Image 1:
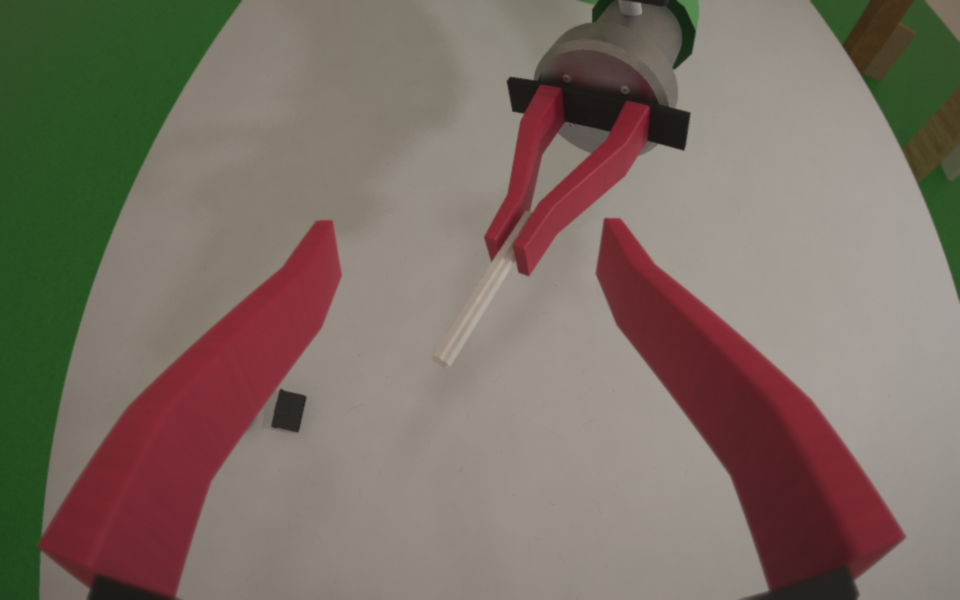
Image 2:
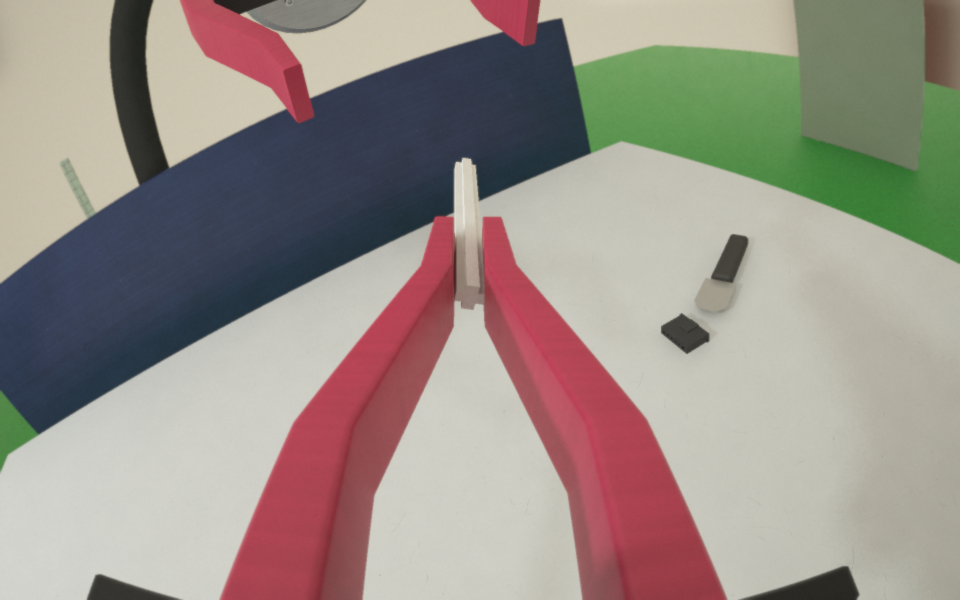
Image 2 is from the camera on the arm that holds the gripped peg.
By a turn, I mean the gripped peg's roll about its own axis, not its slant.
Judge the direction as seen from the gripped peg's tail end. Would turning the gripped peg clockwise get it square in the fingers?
No

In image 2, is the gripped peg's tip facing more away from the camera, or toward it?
Away

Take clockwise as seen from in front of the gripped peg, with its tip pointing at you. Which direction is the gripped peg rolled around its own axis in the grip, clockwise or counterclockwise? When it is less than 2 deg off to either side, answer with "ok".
Counterclockwise

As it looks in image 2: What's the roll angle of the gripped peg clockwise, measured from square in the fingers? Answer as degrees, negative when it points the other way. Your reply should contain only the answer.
12
